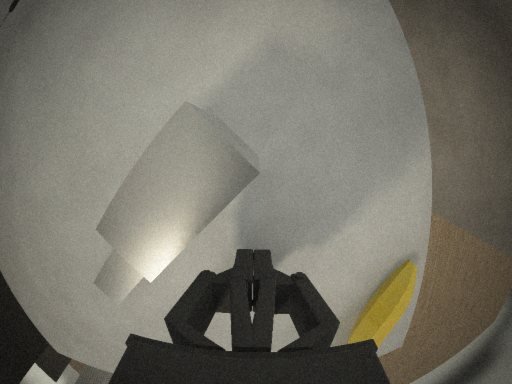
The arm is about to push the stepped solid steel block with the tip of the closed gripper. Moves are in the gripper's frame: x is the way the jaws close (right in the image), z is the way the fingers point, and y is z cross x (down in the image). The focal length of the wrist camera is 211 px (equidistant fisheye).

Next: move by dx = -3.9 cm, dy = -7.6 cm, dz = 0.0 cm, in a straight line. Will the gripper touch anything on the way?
Yes.
